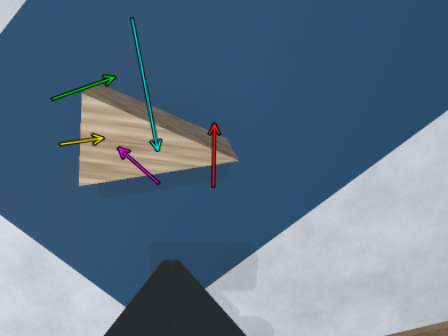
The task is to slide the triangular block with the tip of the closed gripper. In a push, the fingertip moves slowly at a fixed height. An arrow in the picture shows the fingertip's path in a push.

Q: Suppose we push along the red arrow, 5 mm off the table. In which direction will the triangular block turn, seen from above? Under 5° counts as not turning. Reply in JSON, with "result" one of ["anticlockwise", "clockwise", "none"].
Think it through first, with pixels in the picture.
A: The push goes from [213, 186] to [214, 124].
In the picture, it goes mostly up.
The center of mass is at [136, 137]. Projected to the push's height, it's at [138, 130].
The push's line passes right of the center of mass.
Pushing up, right of the center of mass, turns it counterclockwise.
Answer: {"result": "anticlockwise"}
